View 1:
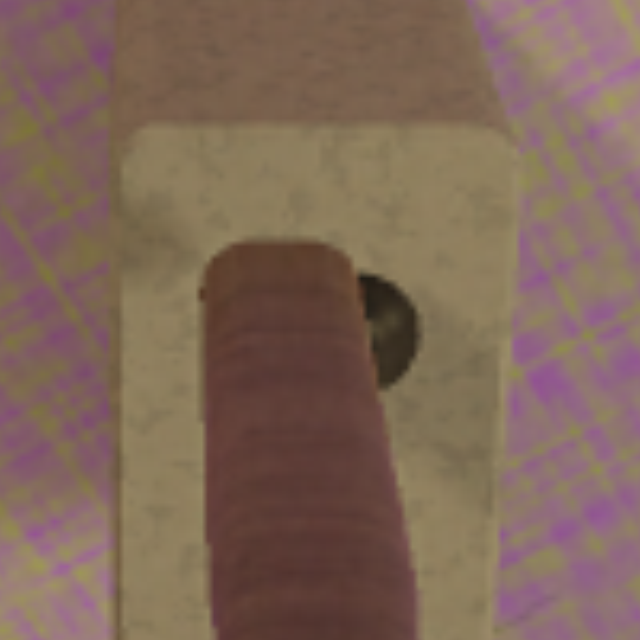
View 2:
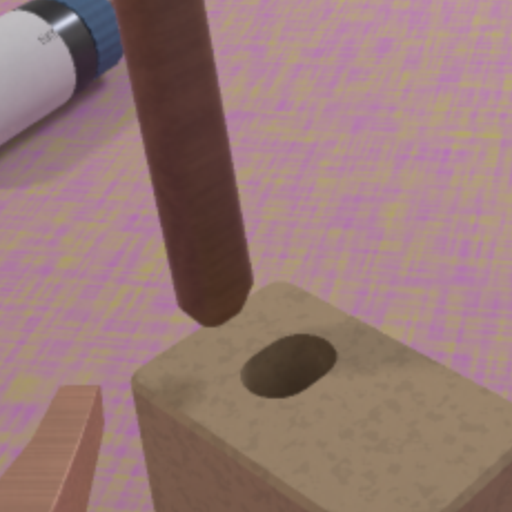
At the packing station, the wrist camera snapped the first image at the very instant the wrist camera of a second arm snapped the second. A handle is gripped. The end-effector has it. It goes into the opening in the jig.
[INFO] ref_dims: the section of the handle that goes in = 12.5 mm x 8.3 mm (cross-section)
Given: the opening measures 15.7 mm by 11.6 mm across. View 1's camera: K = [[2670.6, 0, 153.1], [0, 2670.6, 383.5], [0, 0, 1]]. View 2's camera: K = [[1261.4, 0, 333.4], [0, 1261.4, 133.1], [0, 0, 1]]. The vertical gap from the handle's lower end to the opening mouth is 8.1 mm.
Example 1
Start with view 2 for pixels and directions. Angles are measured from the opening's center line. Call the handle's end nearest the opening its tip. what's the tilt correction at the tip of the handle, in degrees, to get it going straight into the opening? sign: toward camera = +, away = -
-3°

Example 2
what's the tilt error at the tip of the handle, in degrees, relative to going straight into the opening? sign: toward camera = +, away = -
+3°

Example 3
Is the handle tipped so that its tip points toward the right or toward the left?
Its tip points toward the right.

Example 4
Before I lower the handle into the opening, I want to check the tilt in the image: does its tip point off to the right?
Yes

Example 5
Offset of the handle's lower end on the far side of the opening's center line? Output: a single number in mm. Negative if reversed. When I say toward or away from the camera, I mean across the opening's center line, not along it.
4.2

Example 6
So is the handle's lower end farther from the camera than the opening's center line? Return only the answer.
Yes

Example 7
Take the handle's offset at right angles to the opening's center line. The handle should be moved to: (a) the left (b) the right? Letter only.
b

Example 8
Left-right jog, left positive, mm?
-9.3 mm
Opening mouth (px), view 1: [326, 335]
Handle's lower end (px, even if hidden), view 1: [277, 273]
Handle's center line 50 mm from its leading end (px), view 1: [307, 541]
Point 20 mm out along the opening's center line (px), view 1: [341, 444]
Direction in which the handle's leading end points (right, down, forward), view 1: [0.01, -0.37, 0.93]
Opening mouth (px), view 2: [289, 365]
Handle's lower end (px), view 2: [220, 313]
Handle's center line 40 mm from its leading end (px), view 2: [172, 71]
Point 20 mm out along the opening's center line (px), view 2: [277, 256]
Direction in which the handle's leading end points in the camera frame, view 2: [0.12, 0.88, 0.45]
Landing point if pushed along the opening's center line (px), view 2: [225, 355]
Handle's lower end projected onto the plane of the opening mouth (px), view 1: [273, 234]

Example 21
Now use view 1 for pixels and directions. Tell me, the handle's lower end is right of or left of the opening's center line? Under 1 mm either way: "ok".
Left

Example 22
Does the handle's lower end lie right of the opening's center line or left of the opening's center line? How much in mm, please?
Left, 3.3 mm
